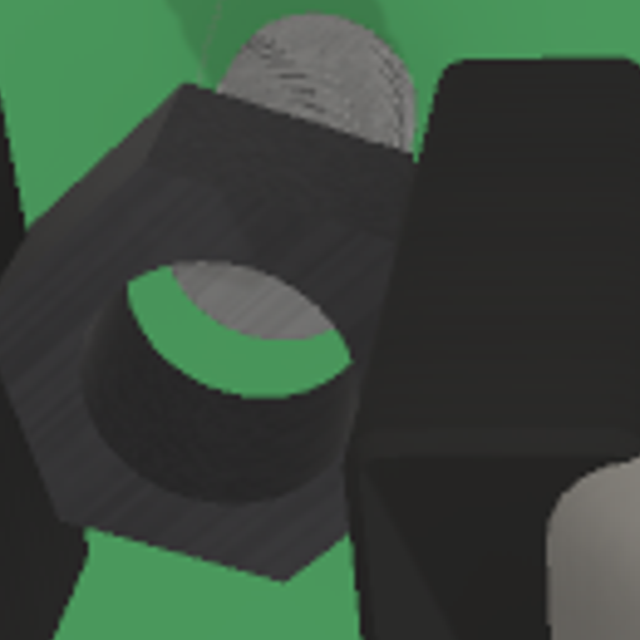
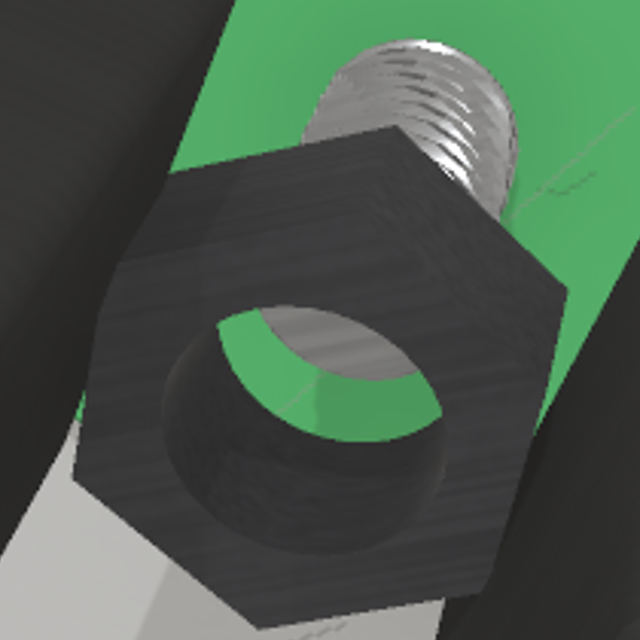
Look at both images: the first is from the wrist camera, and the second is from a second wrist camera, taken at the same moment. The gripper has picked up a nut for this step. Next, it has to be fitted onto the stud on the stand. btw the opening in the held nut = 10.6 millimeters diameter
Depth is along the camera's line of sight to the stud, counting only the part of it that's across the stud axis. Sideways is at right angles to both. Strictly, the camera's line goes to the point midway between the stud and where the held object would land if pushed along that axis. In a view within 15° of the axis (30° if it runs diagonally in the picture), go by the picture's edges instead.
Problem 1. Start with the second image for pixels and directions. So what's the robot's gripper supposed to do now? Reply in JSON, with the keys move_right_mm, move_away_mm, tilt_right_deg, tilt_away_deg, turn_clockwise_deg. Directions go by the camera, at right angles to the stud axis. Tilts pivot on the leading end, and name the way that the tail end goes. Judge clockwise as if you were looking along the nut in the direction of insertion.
{"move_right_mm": -0.2, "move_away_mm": 0.0, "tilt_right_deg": 0, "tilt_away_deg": 0, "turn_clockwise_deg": 0}
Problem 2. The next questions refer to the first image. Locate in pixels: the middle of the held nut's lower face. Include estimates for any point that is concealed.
(252, 287)
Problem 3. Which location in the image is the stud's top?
(271, 245)
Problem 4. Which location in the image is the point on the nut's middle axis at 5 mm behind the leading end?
(233, 344)
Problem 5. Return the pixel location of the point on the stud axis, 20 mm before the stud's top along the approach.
(184, 495)
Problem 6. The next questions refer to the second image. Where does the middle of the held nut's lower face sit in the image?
(347, 329)
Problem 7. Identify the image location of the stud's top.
(360, 283)
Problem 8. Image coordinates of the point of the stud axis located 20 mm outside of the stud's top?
(256, 547)
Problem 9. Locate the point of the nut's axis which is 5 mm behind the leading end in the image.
(323, 389)
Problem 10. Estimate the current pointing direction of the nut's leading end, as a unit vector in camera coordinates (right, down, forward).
[0.06, -0.53, 0.85]
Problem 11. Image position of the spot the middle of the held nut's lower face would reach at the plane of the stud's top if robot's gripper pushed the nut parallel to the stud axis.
(364, 285)
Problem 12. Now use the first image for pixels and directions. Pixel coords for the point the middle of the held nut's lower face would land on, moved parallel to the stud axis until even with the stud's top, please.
(267, 245)
